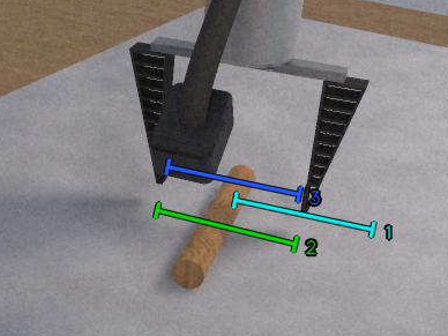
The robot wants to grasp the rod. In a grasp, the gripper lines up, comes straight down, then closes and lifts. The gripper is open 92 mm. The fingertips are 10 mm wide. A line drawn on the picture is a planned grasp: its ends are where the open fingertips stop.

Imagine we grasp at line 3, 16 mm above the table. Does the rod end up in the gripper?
No.
